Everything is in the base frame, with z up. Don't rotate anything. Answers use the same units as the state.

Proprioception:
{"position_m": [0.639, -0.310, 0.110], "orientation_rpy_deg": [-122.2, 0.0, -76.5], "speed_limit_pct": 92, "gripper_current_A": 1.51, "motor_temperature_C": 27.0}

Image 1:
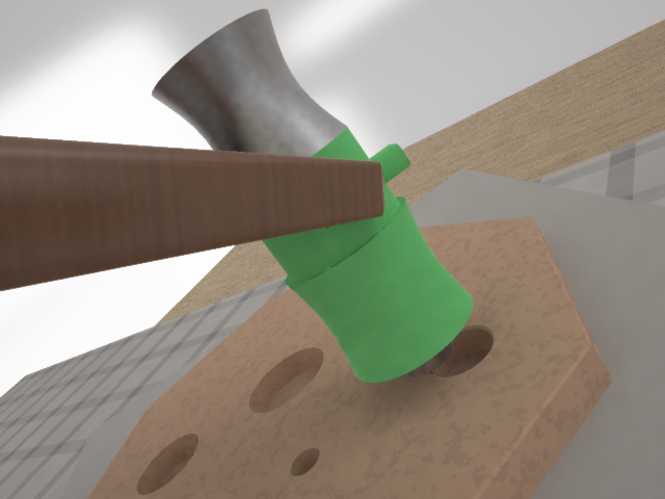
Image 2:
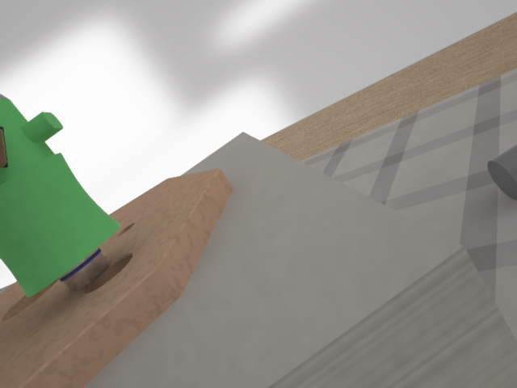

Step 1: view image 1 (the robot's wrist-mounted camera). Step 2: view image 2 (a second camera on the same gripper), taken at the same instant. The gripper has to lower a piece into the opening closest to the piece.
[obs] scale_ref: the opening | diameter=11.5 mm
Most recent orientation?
[-122.2, 0.0, -76.5]
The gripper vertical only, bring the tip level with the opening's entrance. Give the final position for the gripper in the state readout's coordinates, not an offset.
[0.639, -0.310, 0.109]
